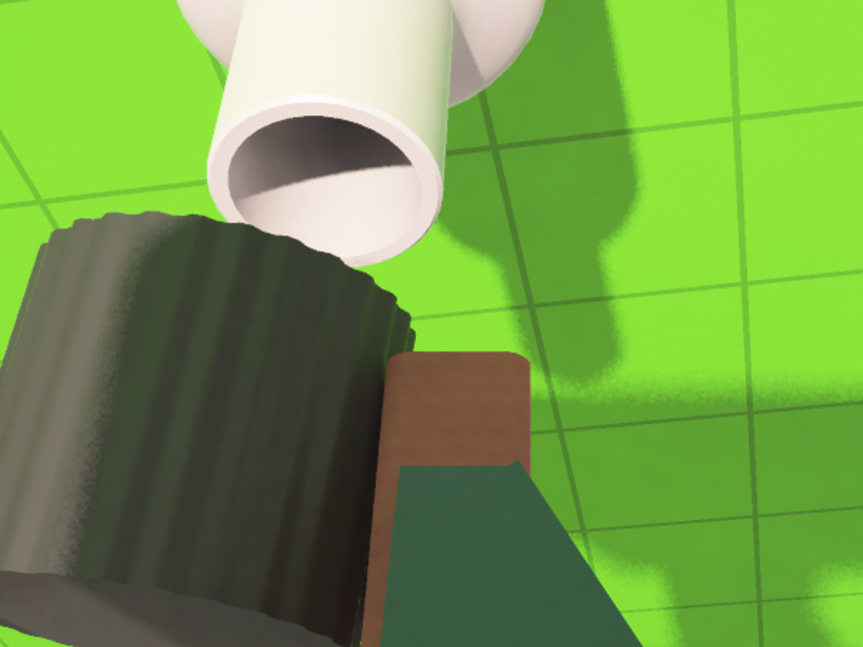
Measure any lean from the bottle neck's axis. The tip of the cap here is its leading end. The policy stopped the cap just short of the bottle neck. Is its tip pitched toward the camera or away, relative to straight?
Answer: Its tip is pitched toward the camera.
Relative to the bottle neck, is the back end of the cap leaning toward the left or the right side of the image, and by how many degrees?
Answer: Toward the left side, 3.0 degrees
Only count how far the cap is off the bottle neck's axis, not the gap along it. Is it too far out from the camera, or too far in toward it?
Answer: Too far in toward the camera, 1 mm.
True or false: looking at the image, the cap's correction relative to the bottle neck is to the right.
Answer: True
